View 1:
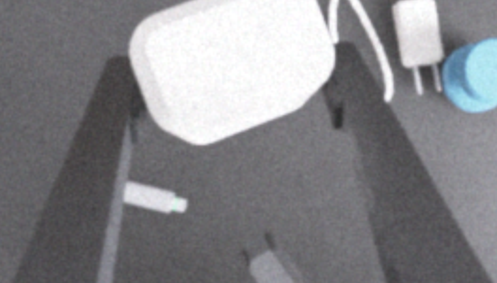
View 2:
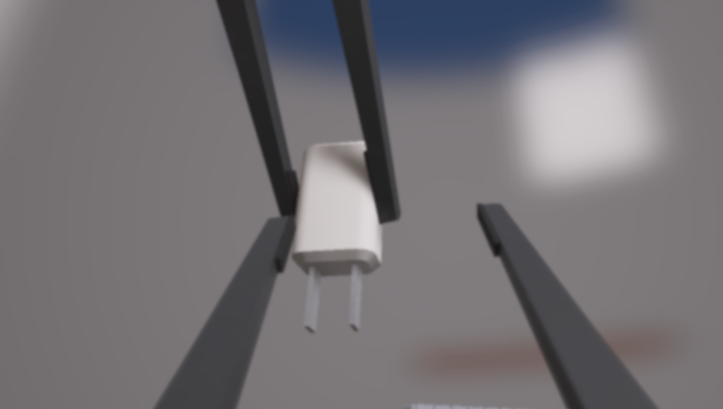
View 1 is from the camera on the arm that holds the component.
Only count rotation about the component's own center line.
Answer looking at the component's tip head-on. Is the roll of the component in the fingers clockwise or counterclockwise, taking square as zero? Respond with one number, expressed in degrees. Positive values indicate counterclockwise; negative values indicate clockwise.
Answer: -17
